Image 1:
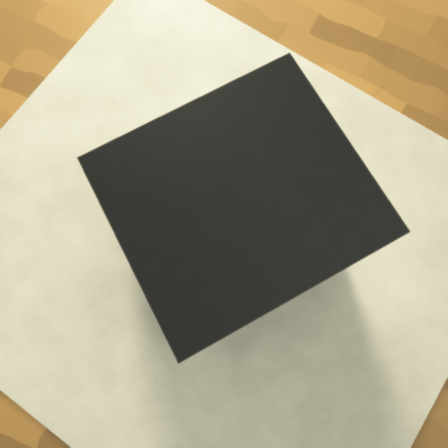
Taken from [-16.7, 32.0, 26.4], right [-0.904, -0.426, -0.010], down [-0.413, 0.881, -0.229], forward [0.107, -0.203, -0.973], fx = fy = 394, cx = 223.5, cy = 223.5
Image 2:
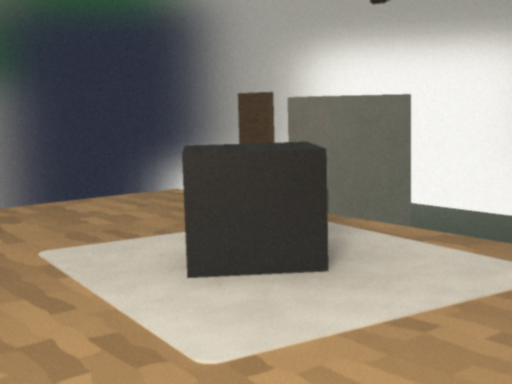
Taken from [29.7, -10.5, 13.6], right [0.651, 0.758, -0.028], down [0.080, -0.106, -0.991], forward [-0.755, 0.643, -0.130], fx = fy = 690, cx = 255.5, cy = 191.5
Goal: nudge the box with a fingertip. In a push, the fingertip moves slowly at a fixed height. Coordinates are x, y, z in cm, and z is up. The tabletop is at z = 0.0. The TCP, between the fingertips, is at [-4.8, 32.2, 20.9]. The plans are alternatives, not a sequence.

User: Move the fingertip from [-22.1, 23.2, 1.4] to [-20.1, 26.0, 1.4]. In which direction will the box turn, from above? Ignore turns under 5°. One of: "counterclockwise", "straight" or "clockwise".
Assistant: clockwise

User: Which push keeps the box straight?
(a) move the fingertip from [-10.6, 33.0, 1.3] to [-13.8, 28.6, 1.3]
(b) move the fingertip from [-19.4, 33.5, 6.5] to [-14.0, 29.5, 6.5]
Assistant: (a)

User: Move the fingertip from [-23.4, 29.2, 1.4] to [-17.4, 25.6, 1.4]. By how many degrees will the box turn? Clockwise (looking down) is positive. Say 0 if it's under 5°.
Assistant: -31

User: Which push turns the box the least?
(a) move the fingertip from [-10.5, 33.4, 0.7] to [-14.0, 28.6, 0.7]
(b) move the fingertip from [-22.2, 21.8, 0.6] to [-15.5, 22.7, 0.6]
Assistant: (a)

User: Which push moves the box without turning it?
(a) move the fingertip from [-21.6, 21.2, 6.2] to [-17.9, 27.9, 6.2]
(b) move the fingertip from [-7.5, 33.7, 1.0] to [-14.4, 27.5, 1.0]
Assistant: (b)
